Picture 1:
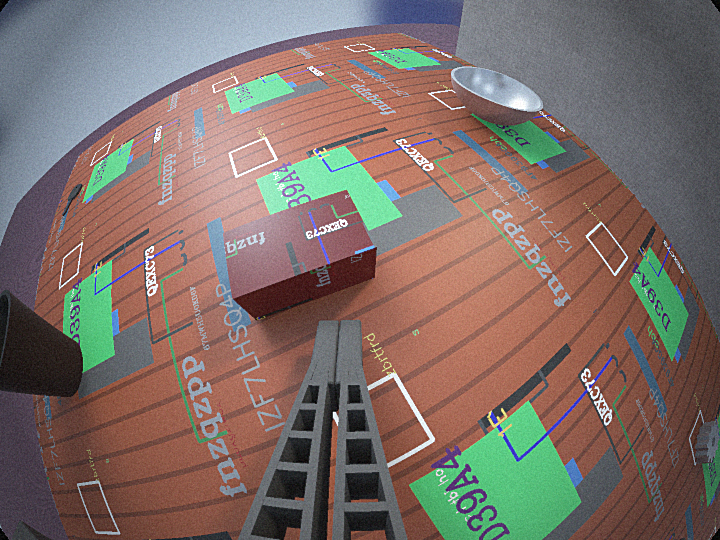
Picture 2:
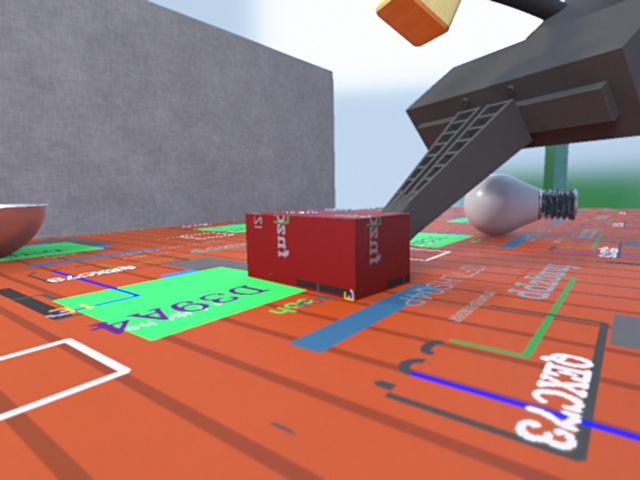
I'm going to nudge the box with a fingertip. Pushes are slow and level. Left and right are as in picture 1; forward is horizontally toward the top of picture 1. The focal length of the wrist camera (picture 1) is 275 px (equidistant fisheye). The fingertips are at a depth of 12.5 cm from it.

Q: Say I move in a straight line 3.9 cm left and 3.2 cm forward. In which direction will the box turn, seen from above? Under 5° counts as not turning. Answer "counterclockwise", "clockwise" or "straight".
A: clockwise

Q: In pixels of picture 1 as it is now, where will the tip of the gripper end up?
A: (268, 274)
